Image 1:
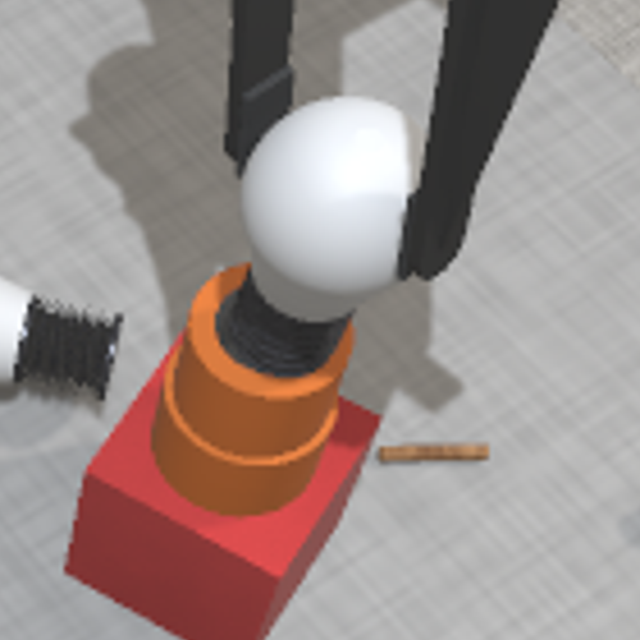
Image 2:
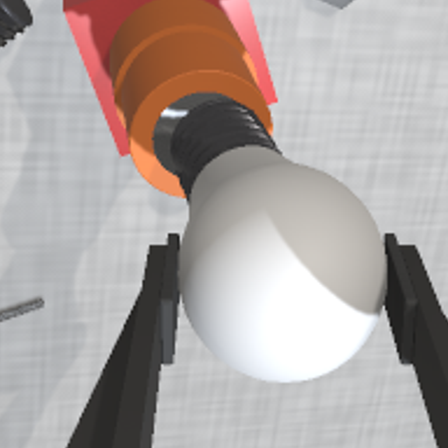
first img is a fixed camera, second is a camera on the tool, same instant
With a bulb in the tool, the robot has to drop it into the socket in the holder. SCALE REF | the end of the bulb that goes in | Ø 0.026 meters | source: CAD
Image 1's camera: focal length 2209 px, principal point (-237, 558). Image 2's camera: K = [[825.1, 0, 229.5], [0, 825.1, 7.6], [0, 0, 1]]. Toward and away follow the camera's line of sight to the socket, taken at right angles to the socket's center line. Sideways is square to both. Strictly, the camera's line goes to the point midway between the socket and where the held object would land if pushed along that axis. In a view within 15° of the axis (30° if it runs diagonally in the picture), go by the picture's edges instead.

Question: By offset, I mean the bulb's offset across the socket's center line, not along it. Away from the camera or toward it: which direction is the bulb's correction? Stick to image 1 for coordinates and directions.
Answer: Away from the camera.
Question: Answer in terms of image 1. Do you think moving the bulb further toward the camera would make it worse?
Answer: Yes
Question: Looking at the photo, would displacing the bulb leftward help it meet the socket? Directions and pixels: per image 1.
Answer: Yes
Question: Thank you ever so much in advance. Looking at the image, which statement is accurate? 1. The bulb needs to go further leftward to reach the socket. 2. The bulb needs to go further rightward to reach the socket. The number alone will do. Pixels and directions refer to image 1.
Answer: 1
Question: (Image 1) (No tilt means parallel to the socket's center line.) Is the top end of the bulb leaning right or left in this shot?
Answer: Right.
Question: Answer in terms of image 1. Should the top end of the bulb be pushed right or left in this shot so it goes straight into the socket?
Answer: Left.
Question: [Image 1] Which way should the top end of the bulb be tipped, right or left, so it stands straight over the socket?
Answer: It should be tipped left.
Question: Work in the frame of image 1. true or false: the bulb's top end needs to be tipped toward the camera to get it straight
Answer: false
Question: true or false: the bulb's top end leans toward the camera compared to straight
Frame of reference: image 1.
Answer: true
